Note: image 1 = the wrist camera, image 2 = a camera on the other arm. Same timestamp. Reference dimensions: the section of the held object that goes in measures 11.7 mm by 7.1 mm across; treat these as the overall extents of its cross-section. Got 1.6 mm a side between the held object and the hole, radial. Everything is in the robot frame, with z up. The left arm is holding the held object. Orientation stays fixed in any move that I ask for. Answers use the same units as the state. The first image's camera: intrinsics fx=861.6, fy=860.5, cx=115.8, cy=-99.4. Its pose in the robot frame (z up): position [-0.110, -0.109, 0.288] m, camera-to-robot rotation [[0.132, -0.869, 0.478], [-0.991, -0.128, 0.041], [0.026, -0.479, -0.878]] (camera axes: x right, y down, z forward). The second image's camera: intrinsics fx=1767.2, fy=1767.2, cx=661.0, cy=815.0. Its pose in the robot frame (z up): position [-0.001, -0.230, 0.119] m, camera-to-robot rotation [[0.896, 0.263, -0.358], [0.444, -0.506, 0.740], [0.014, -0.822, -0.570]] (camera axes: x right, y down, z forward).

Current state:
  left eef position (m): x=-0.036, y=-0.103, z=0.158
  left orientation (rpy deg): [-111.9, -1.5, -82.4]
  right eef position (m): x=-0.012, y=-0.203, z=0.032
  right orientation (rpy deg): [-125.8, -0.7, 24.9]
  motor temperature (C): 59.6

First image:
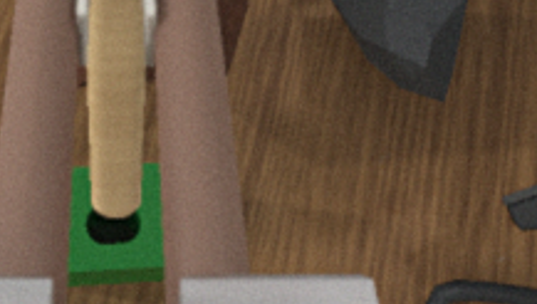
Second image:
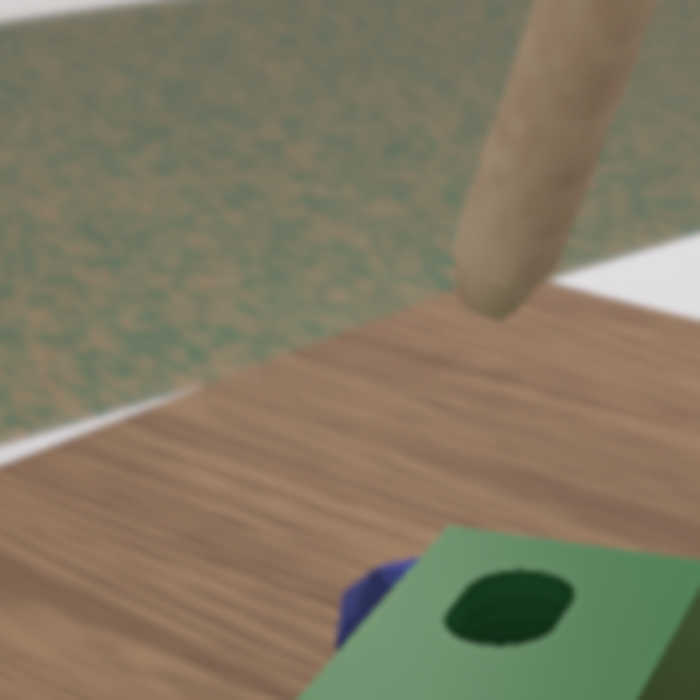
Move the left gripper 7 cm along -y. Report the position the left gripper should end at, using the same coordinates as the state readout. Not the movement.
x=-0.036, y=-0.173, z=0.158
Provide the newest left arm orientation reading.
[-111.9, -1.5, -82.4]
